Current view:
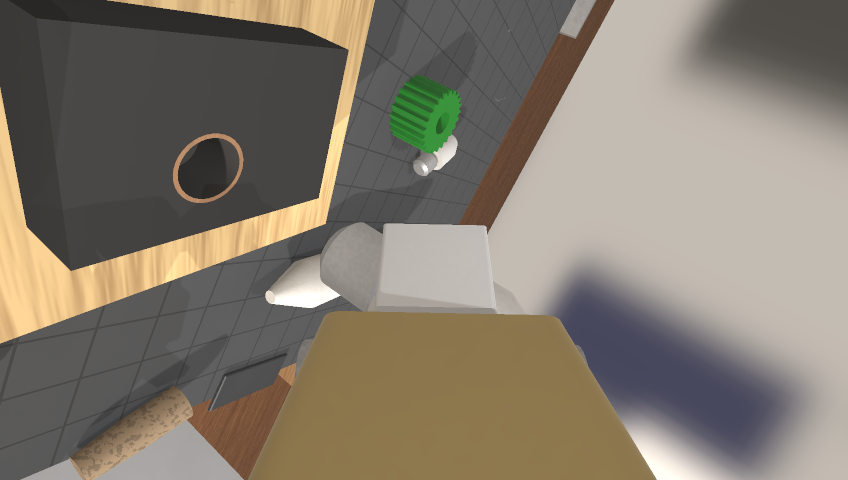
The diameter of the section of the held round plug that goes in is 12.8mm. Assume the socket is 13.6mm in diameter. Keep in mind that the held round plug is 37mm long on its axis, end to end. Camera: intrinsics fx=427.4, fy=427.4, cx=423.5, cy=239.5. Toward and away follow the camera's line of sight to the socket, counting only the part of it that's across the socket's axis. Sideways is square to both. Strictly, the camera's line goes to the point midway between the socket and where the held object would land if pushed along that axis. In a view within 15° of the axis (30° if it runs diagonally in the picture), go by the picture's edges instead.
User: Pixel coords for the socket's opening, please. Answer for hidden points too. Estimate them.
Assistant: (210, 169)
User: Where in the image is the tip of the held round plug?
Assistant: (337, 248)
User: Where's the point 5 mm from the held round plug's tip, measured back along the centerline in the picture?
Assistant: (359, 262)
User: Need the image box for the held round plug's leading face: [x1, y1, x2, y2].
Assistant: [319, 226, 354, 270]
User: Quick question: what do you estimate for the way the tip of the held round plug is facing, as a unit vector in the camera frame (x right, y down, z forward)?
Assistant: [-0.81, -0.49, 0.32]
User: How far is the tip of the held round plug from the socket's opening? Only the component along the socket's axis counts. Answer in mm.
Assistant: 34.0 mm
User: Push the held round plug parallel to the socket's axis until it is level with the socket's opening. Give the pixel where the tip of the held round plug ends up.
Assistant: (216, 165)
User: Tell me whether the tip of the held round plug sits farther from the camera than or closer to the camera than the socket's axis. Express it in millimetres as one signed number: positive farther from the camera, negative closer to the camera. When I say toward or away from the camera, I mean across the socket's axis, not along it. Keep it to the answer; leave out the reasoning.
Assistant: 0.7
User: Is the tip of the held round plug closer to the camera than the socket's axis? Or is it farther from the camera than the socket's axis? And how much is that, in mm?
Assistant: Farther, 0.7 mm
